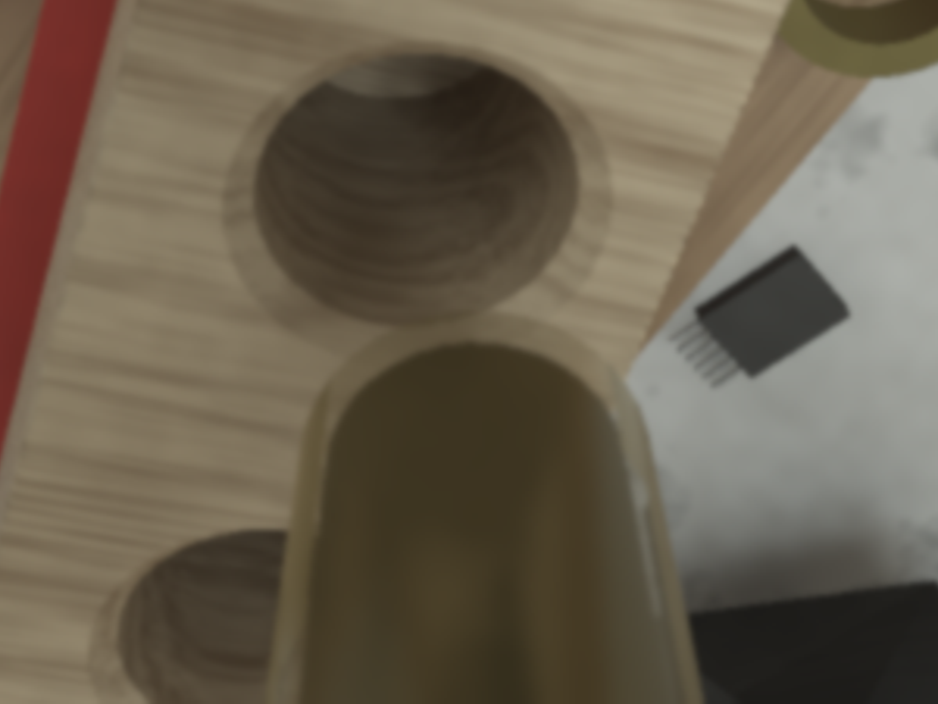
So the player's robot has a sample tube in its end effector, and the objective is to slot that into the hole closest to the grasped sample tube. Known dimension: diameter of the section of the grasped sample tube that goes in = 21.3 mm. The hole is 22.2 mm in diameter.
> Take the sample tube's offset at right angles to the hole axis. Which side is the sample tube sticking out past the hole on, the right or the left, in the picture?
right
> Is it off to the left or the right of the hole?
right
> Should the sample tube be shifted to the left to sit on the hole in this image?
Yes
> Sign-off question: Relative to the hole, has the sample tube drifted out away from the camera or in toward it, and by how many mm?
Out away from the camera, 7.0 mm
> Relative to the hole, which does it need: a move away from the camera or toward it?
toward
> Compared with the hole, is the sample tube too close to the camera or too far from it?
Too far
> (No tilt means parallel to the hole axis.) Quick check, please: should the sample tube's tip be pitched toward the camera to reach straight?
Yes
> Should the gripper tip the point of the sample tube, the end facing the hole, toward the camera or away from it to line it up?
Toward the camera
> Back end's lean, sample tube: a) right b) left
b
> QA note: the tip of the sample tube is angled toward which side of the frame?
Right
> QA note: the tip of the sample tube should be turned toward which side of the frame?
Left
